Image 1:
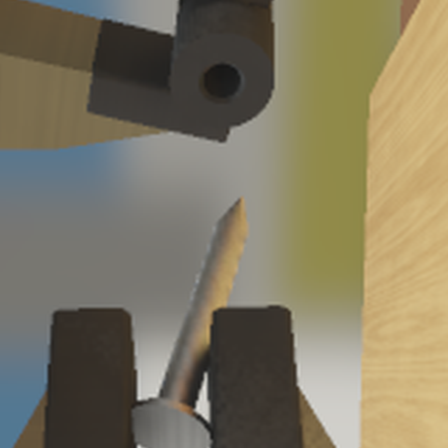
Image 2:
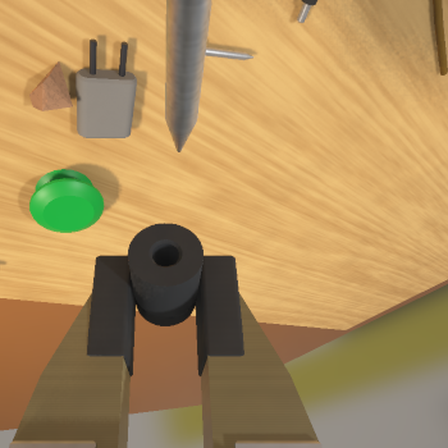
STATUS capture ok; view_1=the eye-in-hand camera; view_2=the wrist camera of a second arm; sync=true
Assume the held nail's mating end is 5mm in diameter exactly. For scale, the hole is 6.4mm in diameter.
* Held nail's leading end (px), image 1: (241, 198)
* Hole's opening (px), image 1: (221, 83)
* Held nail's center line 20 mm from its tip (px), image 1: (212, 289)
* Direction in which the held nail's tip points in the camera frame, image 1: [0.26, -0.78, 0.57]
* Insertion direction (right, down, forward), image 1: [0.07, -0.83, 0.56]
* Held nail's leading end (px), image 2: (179, 150)
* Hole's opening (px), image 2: (165, 253)
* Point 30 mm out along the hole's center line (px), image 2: (166, 141)
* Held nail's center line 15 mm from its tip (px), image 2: (184, 73)
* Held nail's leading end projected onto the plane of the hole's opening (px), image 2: (175, 237)
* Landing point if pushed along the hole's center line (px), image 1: (243, 101)

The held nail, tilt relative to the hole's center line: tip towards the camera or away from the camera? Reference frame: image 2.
Away

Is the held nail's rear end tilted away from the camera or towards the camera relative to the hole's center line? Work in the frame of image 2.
Towards

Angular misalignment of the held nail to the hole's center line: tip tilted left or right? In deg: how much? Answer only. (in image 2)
0.7° left

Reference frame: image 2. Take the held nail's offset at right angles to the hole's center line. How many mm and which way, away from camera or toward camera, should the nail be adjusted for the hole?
4.5 mm toward the camera.
